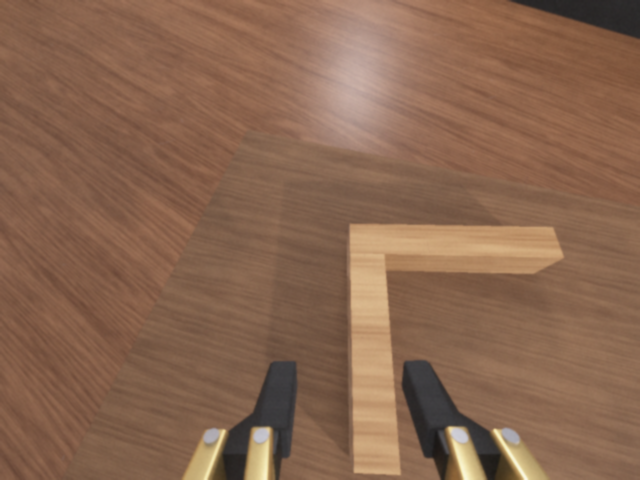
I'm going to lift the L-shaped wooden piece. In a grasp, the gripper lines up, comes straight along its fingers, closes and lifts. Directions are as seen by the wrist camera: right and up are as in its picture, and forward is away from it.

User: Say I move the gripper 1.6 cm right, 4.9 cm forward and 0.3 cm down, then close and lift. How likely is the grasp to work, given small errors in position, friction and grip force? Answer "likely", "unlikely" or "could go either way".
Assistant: likely

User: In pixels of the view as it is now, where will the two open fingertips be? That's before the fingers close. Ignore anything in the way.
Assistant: (330, 340) and (405, 340)
